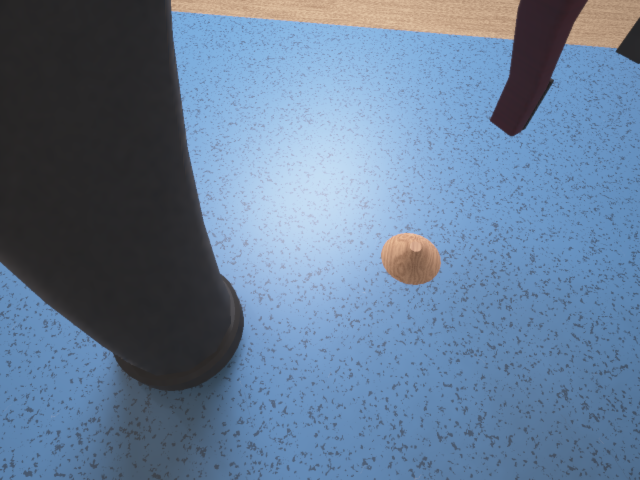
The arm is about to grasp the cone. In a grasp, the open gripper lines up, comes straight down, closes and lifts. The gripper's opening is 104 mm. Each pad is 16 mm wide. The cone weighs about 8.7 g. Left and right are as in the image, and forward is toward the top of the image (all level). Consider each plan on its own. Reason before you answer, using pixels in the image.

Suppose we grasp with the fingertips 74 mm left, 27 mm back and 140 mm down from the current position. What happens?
Open fingertips: (357, 279) and (449, 221)
Their height above the table: -4 mm
Way in: a finger hits the table at (446, 212).
Answer: A finger hits the table on the way in.

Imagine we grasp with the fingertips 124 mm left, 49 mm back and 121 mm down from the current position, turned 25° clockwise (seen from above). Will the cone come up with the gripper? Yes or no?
Open fingertips: (284, 269) and (413, 251)
Their height above the table: 14 mm
Way in: a finger hits the cone at (414, 241).
Answer: No
